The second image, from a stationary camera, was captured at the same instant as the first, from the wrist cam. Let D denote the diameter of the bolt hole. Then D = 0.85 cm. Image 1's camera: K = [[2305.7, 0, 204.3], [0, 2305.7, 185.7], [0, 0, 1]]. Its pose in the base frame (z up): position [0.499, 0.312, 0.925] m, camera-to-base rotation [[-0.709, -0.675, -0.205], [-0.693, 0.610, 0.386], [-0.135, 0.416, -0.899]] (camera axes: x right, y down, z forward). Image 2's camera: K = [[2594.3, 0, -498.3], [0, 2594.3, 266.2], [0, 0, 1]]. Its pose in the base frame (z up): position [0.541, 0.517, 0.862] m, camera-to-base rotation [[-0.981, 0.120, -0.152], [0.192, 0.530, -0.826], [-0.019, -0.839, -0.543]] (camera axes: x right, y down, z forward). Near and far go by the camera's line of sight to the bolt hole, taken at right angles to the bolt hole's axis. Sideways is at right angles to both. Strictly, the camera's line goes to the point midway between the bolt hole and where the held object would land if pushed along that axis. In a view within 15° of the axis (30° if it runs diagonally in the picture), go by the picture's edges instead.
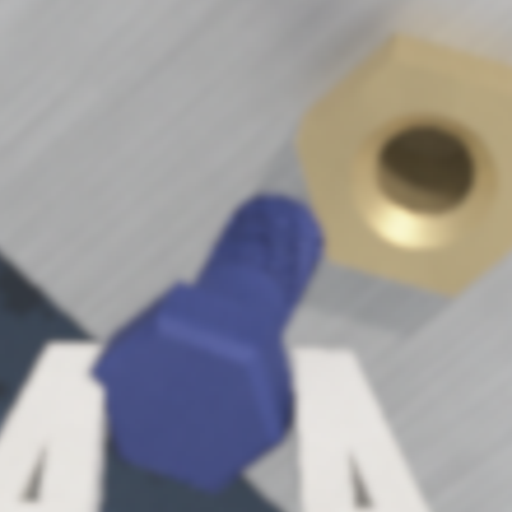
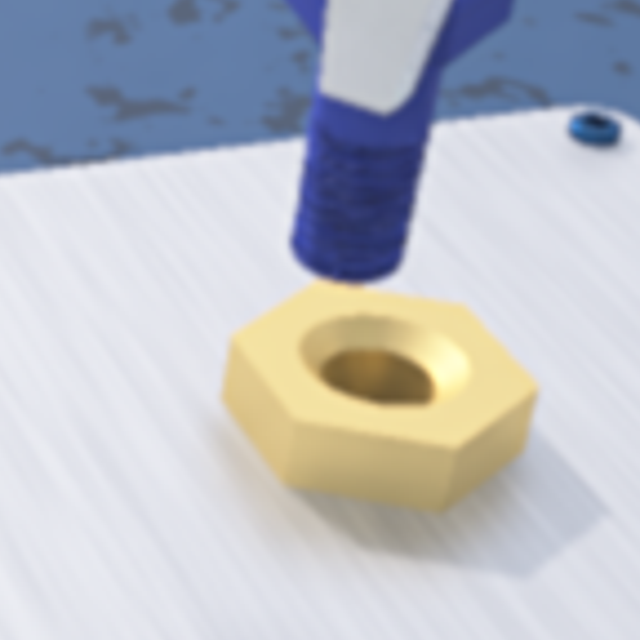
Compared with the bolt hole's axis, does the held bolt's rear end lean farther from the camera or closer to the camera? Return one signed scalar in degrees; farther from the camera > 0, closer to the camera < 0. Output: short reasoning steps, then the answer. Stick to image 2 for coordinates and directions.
Tip at (346, 252)
10 mm back along its center line: (367, 137)
If it were straight, that would be at (369, 127)
The difference has a component of 9.9 px closer to the camera
At about 7.18 px/mm, that's 9.9 / 7.18 = 1.4 mm
Its rear end leans asin(1.4 / 10) = 8° that way, so its tip points farther from the camera
=> -8
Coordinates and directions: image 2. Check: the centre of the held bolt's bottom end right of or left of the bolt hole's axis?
Left
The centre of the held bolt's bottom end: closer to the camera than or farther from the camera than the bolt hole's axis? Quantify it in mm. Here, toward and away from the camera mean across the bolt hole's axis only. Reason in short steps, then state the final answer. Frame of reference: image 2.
Image 2: tip at (346, 252), bolt hole at (382, 359)
Image 1: tip at (276, 235), bolt hole at (424, 180)
Let g be the gap along the axis, d the offset away from image 2's camera, and s the offset to the right in image 2
s ≈ -3.9 mm
In image 2 it looks 6.9 mm out along the axis: 0.84 g + 0.55 d + 0.01 s = 6.9
In image 1 it looks -10.8 mm across the axis (right is positive): 0.95 d + 0.3 s = -10.8
Solving: g = 14.9 mm, d = -10.1 mm
=> Closer, 10.1 mm
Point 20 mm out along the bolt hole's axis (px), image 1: (410, 290)
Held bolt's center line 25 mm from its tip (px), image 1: (189, 400)
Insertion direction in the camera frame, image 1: [0.14, -0.42, 0.90]
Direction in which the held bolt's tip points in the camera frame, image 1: [0.27, -0.43, 0.86]
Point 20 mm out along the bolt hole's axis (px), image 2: (429, 128)
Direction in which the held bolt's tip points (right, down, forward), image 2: [0.07, 0.76, 0.65]
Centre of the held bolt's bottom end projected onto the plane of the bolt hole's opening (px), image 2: (313, 424)
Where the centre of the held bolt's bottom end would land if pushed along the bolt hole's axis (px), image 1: (295, 158)
